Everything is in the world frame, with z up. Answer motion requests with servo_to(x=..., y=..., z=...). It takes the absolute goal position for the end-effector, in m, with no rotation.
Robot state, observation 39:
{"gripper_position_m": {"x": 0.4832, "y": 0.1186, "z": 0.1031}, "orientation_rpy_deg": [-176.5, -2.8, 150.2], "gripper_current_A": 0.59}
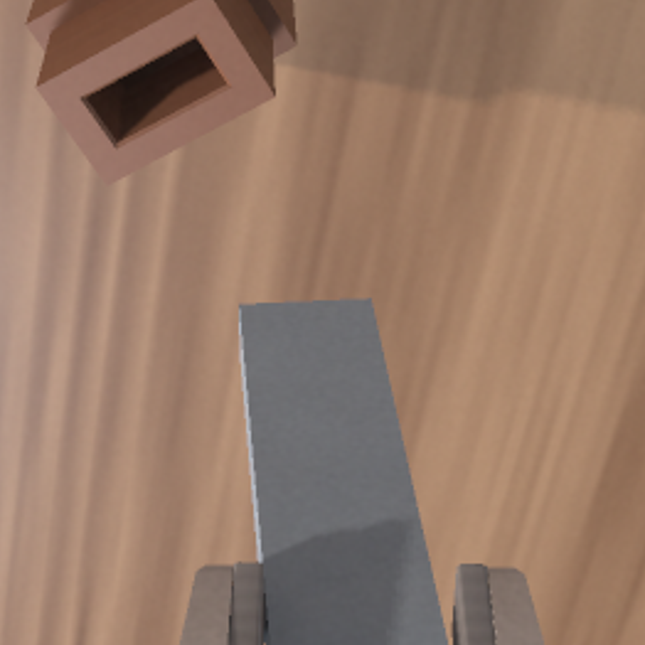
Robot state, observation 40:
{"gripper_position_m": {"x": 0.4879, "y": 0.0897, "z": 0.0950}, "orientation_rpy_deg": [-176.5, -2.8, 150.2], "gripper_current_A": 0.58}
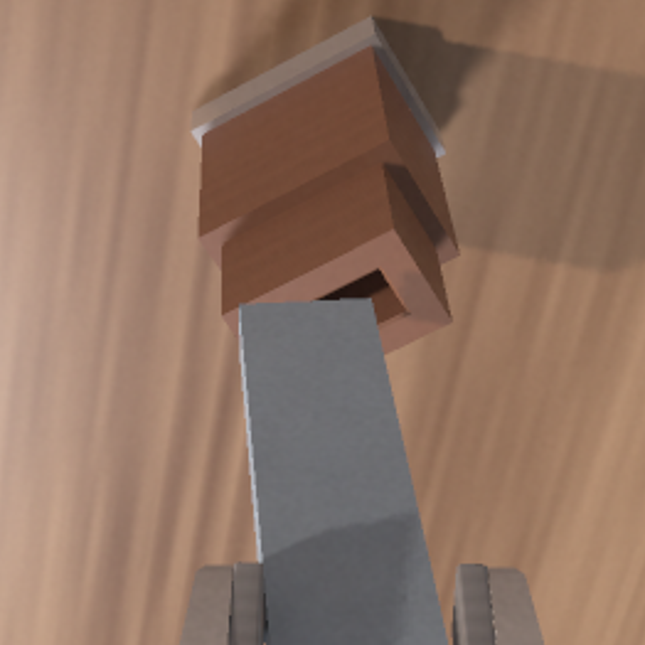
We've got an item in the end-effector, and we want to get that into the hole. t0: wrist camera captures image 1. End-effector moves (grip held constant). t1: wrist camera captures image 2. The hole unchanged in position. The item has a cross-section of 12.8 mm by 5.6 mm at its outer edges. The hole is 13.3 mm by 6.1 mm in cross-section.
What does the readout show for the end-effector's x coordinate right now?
0.4879
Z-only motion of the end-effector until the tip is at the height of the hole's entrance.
servo_to(x=0.4879, y=0.0897, z=0.0846)
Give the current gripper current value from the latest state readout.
0.58 A
